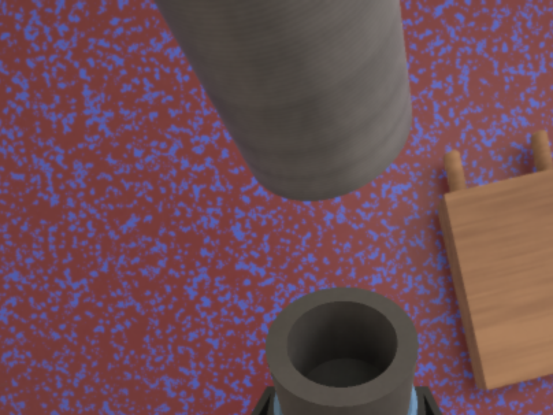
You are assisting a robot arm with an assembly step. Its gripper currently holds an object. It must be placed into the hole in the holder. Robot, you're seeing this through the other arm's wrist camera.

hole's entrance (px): (342, 341)
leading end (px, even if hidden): (327, 133)
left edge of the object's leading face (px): (252, 151)
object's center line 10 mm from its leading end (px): (288, 15)
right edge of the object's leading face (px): (406, 113)
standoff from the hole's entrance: 29.9 mm
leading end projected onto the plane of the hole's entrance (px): (340, 342)
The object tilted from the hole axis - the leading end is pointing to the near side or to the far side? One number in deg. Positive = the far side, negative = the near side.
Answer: 14.1
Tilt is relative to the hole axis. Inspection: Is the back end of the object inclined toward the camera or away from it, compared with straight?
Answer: The back end is inclined 14.1° toward the camera.
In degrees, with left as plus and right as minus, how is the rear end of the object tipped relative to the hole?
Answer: +13.0°
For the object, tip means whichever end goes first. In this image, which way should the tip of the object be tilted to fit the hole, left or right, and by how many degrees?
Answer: Left, 13.0 degrees
